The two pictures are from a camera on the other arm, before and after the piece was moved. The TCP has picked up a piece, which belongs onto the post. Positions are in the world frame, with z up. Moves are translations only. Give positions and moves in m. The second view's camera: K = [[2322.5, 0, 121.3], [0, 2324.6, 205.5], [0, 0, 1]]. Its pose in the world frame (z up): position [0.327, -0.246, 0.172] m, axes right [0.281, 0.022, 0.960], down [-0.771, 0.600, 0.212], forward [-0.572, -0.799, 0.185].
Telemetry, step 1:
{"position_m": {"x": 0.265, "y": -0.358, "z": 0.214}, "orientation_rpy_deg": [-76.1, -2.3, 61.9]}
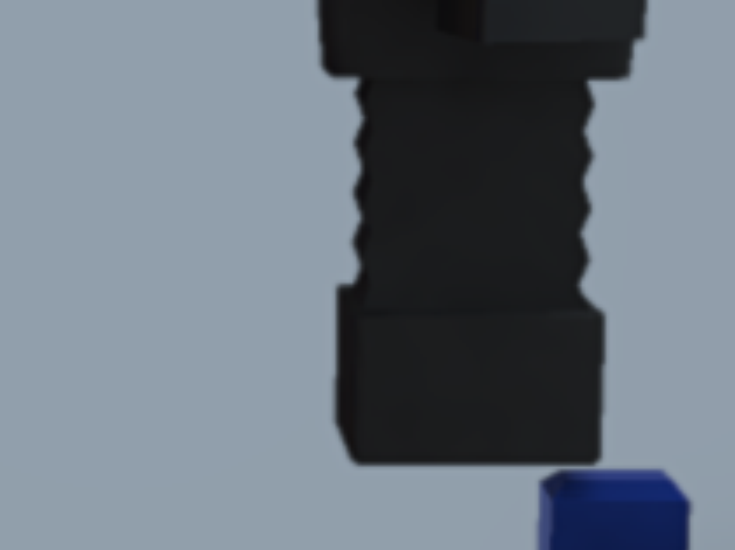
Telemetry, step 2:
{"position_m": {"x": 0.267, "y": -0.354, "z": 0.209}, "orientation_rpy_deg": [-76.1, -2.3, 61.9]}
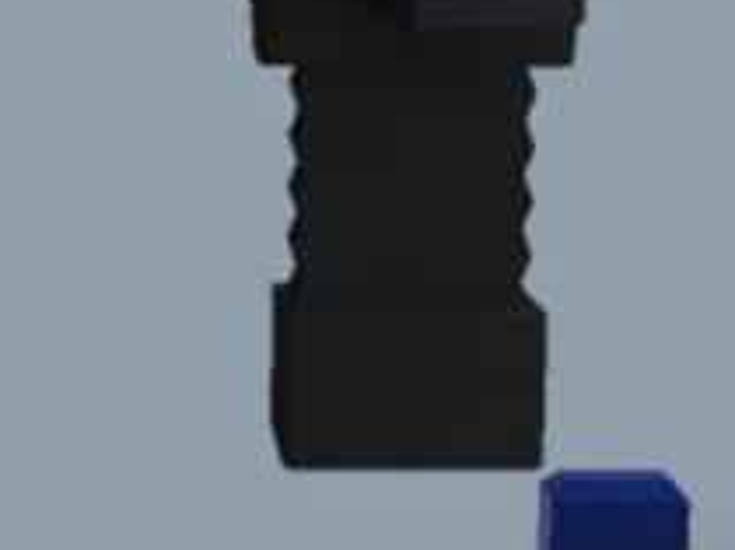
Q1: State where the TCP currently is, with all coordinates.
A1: {"x": 0.267, "y": -0.354, "z": 0.209}
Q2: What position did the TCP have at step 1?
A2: {"x": 0.265, "y": -0.358, "z": 0.214}
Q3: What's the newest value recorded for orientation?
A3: [-76.1, -2.3, 61.9]
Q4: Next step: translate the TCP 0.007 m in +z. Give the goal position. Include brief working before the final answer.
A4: Now at {"x": 0.267, "y": -0.354, "z": 0.209}
Move by {"x": 0.000, "y": 0.000, "z": 0.007}
x: 0.267 + 0.000 = 0.267
y: -0.354 + 0.000 = -0.354
z: 0.209 + 0.007 = 0.216
So: {"x": 0.267, "y": -0.354, "z": 0.216}
